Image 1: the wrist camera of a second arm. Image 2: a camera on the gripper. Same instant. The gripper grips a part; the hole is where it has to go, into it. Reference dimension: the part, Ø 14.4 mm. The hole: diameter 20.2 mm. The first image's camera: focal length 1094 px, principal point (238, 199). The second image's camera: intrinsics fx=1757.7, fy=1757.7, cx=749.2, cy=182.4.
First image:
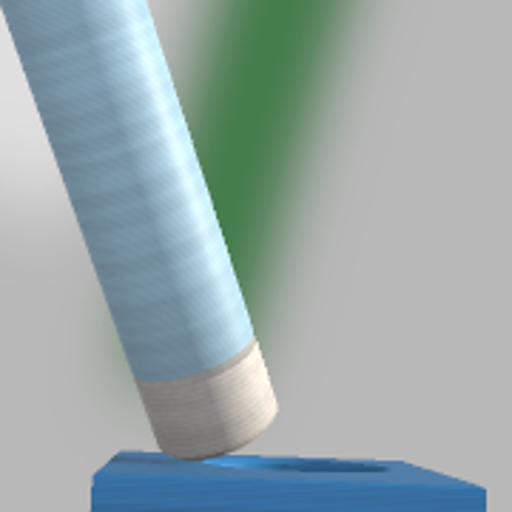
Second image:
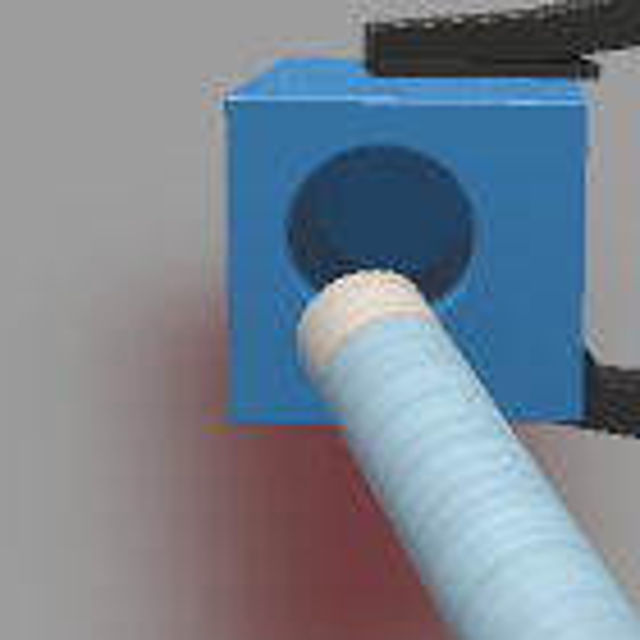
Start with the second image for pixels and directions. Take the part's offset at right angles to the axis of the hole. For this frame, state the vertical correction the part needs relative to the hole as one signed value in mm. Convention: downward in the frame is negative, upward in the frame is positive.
+8.7 mm
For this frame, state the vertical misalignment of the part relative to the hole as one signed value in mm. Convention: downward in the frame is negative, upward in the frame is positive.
-8.7 mm
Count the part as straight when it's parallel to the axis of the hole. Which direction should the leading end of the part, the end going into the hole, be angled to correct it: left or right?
right
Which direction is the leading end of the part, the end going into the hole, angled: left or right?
left
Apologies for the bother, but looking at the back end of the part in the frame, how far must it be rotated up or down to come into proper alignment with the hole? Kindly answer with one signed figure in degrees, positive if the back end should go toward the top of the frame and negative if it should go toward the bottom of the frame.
+21°
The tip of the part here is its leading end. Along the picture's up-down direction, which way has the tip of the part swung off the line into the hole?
Upward
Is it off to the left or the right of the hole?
left
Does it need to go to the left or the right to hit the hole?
right
